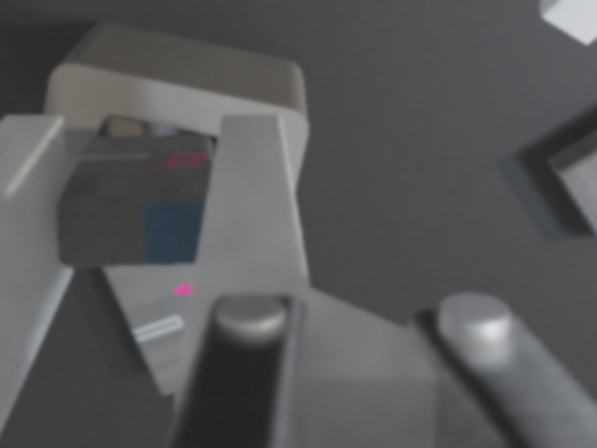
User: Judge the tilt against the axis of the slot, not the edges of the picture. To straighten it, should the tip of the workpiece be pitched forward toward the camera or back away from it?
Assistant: The tip should be pitched forward toward the camera.
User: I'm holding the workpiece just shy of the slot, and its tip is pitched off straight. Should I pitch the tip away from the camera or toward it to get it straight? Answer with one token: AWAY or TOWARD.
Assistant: TOWARD
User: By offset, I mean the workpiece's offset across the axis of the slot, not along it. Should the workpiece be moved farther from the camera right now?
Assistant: No
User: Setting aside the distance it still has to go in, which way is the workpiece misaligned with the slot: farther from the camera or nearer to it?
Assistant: Farther
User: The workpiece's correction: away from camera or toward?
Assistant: Toward the camera.
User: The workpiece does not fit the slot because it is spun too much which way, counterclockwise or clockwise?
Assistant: counterclockwise
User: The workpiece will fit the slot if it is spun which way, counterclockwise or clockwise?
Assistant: clockwise
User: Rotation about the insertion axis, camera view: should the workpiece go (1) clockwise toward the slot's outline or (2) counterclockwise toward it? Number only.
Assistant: 1
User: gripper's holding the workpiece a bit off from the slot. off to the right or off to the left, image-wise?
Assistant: to the left
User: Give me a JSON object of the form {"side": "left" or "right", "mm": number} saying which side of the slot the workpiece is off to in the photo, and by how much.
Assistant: {"side": "left", "mm": 1}
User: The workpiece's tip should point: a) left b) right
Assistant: b
